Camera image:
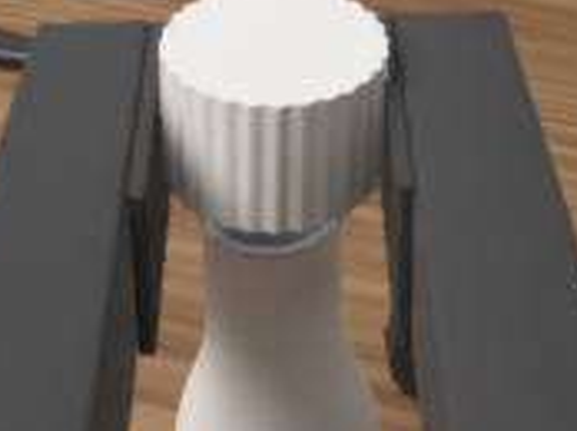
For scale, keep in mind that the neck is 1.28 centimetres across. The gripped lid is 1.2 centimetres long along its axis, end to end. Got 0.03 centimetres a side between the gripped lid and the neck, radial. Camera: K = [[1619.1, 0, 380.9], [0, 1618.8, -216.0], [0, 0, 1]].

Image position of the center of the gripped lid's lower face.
[273, 162]
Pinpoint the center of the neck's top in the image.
[271, 210]
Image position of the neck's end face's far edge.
[270, 167]
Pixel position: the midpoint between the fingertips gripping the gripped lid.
[274, 91]
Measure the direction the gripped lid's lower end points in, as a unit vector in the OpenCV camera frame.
[-0.04, 0.92, 0.39]
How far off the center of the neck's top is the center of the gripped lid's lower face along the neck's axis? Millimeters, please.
10.6 mm
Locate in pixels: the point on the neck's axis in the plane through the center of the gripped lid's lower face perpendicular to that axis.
[268, 112]
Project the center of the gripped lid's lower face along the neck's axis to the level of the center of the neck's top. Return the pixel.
[276, 263]
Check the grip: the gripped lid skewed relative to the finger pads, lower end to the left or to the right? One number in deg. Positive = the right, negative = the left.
-2
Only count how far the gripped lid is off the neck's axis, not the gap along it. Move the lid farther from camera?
Yes
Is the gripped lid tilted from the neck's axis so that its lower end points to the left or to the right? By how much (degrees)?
left, 2°
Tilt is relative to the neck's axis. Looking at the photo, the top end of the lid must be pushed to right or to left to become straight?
left
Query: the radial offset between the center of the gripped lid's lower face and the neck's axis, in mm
7.4 mm
